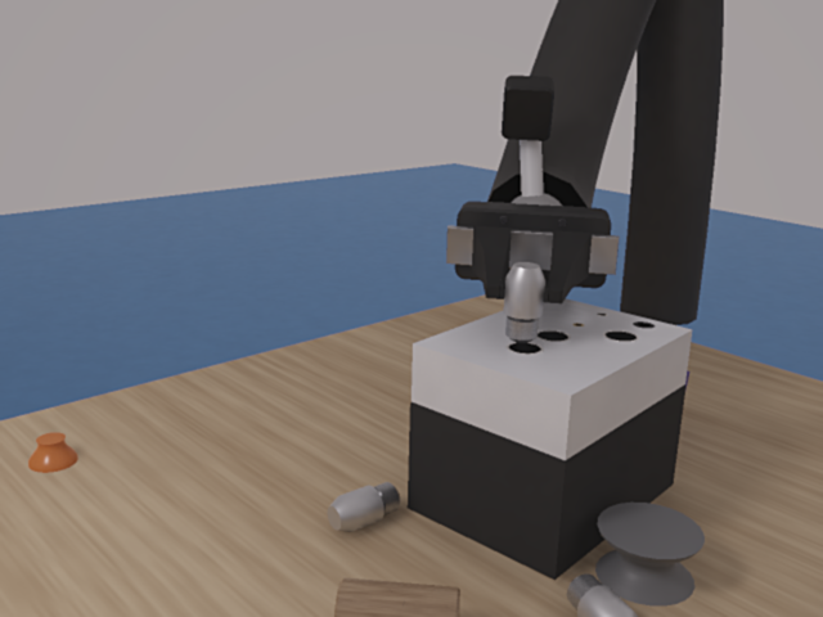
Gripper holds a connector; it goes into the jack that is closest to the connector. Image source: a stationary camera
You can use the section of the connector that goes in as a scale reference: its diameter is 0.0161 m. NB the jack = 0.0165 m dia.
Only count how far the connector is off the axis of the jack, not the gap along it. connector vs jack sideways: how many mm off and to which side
2.3 mm, left
